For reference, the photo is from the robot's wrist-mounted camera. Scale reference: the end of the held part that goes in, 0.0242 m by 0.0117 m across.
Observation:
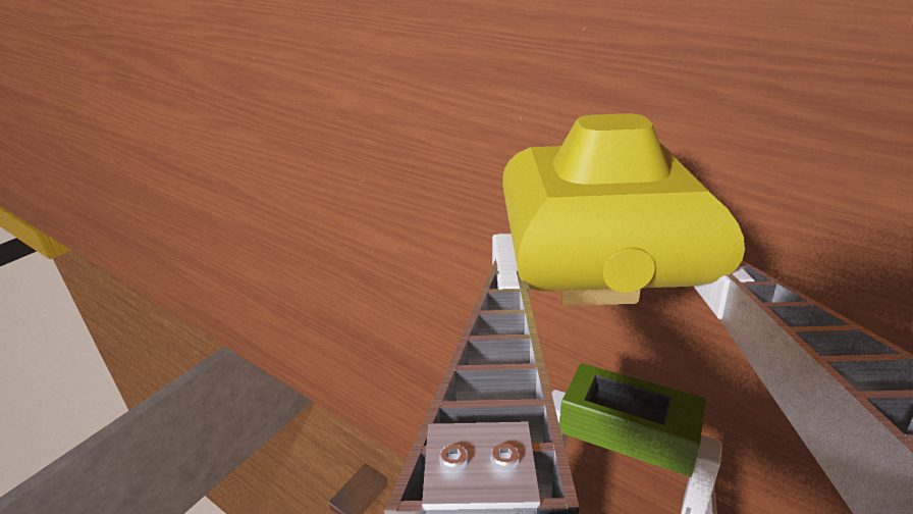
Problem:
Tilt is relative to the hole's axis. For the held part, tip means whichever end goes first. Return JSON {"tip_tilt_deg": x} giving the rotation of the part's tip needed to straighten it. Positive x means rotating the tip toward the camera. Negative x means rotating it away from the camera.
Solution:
{"tip_tilt_deg": 3}
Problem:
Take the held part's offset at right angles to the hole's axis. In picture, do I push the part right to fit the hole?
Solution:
Yes
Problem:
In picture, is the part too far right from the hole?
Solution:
No
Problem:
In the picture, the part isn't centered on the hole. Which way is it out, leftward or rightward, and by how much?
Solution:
Leftward, 15.4 mm
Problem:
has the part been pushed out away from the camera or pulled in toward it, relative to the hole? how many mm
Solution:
pulled in toward the camera, 10.0 mm
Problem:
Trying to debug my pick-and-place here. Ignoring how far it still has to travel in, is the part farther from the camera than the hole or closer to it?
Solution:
Closer
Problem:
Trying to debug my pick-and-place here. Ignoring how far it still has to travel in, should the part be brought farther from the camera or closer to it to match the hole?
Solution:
Farther
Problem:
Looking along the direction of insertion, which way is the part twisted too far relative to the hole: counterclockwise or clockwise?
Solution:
counterclockwise
